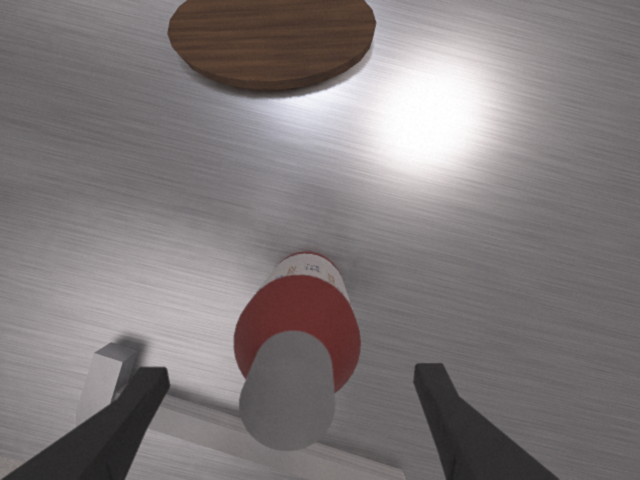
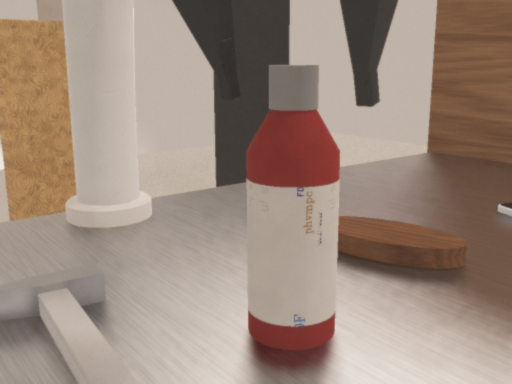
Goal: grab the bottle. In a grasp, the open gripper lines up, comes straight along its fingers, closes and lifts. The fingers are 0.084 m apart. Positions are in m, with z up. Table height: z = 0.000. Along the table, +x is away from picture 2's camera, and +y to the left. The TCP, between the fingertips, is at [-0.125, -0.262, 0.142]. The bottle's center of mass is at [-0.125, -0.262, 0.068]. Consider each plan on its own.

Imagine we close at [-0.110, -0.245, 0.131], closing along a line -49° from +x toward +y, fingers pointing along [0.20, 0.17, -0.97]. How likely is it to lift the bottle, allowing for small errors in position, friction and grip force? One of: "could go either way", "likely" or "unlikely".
could go either way

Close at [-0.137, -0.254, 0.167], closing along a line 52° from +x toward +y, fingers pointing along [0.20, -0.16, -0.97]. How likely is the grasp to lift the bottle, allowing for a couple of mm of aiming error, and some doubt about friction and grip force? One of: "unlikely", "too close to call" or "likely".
unlikely

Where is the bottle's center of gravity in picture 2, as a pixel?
[292, 224]

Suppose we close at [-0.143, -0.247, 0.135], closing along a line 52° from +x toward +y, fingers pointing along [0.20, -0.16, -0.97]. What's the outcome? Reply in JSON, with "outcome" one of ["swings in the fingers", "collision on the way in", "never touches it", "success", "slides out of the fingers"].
{"outcome": "never touches it"}

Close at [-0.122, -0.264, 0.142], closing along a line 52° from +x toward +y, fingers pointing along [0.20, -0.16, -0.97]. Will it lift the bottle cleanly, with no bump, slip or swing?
Yes.

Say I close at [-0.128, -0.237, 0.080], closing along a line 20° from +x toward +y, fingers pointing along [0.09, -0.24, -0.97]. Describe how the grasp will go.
It slips out as the fingers close.

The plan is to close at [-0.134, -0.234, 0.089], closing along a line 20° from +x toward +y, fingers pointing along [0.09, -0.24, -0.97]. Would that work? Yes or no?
No

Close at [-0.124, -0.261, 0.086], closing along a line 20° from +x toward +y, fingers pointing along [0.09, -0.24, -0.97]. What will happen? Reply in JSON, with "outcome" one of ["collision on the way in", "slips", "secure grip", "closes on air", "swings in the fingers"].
{"outcome": "secure grip"}

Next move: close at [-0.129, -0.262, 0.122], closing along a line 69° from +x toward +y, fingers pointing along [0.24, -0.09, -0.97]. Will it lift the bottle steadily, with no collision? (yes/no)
yes
